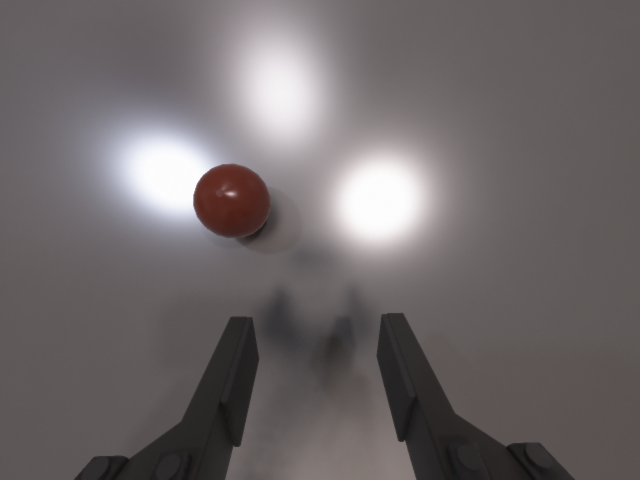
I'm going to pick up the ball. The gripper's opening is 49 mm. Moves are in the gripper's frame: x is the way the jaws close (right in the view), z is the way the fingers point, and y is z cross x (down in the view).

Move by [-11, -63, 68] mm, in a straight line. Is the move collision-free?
No.

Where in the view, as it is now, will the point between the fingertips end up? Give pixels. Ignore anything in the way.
[294, 149]
